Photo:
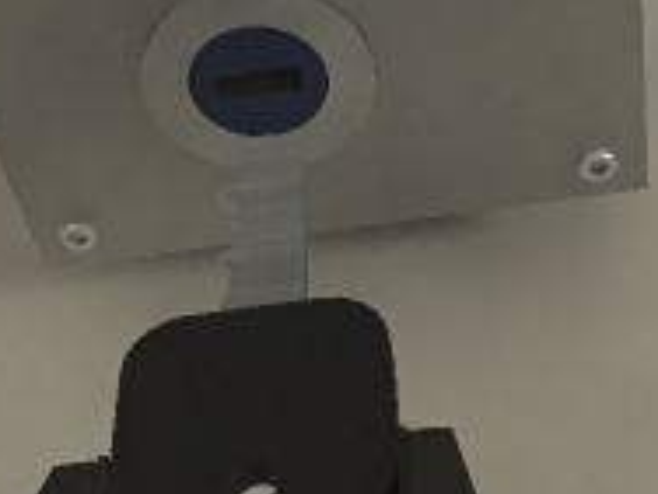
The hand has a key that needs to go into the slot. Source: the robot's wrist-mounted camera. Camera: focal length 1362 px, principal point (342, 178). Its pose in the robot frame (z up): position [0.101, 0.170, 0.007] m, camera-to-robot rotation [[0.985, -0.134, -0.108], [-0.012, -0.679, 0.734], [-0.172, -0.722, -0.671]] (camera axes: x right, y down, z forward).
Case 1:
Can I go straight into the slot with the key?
Not yet. Shift the key 0.6 mm to the left. Then guide it straight in.

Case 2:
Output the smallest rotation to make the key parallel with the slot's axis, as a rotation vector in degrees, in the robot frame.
[1, 0, -1]

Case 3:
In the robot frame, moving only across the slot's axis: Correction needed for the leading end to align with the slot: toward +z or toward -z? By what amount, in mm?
0.4 mm +z

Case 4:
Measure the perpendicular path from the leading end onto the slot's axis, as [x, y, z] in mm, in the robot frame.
[-0.6, 0.0, 0.4]

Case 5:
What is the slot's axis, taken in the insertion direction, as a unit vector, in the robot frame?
[0.00, 1.00, 0.00]
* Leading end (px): (261, 144)
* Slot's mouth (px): (258, 83)
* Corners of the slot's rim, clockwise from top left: (212, 78), (299, 65), (304, 87), (218, 100)
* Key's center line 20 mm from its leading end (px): (258, 297)
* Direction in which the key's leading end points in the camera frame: [-0.03, -0.66, 0.75]
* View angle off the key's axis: 40.3°
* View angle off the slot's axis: 38.9°
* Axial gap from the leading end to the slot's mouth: 9.0 mm
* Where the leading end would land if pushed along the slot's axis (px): (264, 85)
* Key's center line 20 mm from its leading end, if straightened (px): (254, 300)
